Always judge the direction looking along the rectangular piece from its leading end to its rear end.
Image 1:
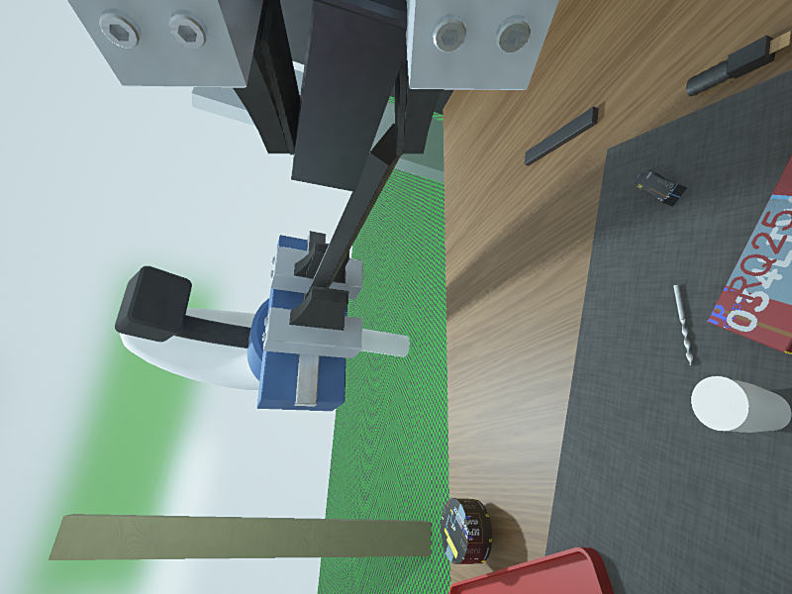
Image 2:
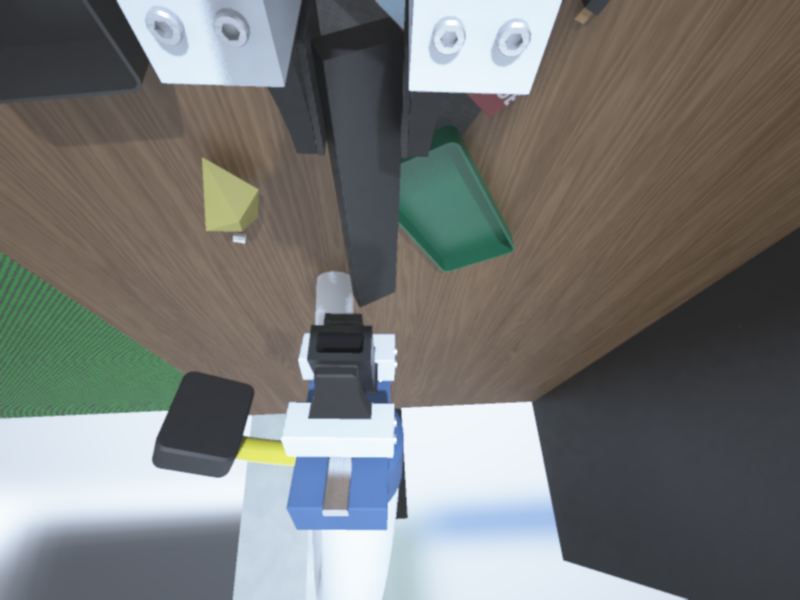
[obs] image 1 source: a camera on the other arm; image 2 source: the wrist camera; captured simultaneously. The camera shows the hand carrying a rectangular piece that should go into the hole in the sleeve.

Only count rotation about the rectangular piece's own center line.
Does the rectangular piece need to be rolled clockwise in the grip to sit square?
no
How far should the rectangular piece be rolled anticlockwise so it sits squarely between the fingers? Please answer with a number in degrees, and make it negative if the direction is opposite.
27.7
